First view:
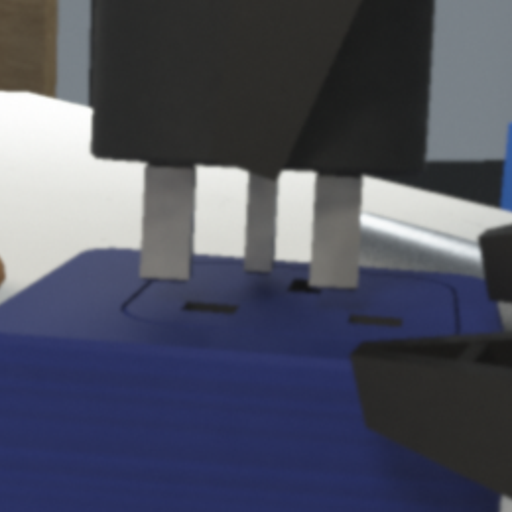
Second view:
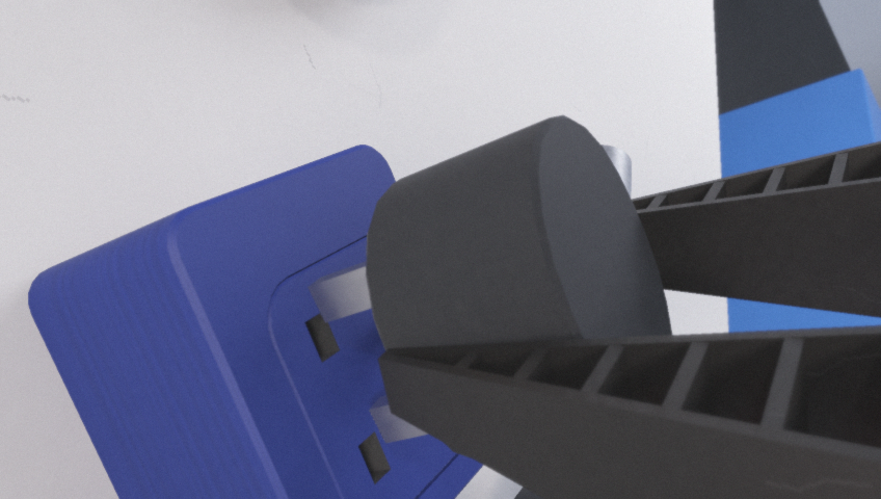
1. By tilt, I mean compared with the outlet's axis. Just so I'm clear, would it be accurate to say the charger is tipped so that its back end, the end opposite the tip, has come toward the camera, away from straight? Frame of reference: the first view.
No
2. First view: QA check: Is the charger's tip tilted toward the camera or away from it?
The tip is tilted 7° toward the camera.
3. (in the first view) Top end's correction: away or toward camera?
toward
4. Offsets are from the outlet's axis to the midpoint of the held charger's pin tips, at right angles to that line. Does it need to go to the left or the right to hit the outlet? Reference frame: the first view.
right
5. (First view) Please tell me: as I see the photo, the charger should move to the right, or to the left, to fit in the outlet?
To the right
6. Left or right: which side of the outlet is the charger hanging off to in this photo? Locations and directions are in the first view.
left
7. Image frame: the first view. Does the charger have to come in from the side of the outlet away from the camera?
Yes
